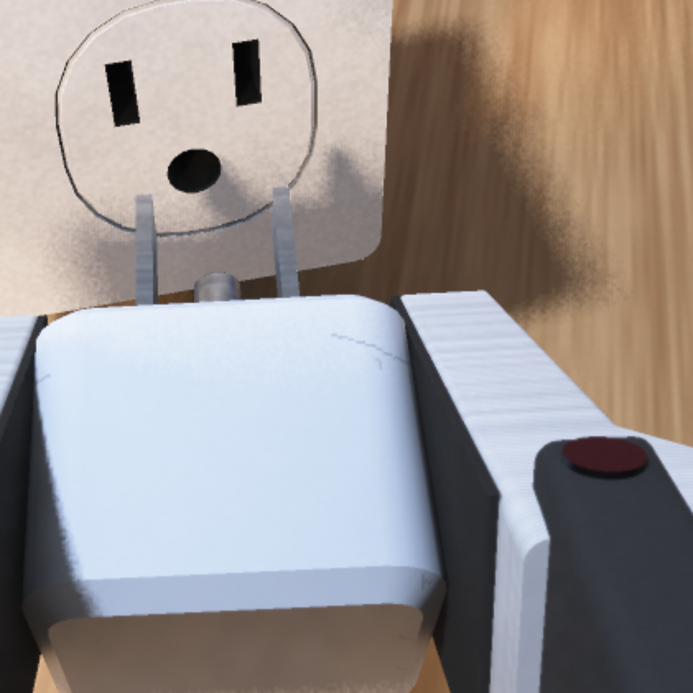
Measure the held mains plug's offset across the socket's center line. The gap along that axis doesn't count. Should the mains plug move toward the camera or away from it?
toward
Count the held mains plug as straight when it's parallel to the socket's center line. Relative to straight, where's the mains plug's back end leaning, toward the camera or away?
It's leaning away from the camera.
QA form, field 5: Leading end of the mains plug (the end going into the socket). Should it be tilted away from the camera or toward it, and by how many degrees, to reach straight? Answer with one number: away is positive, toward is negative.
7°
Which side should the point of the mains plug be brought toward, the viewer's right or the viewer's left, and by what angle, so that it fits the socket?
The viewer's left, 9°
